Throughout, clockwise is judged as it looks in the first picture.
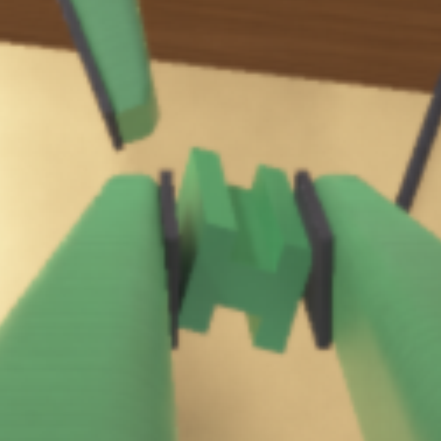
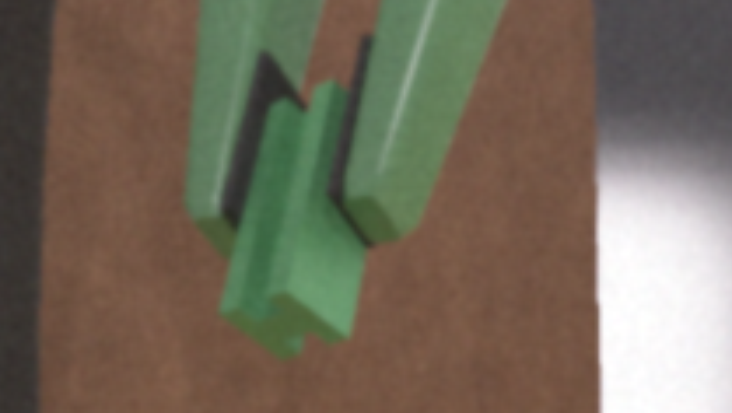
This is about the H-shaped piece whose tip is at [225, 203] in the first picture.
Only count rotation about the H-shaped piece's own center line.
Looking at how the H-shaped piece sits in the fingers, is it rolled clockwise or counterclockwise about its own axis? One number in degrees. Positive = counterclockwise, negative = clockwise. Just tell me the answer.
-15
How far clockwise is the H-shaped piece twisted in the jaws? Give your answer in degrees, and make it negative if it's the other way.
15
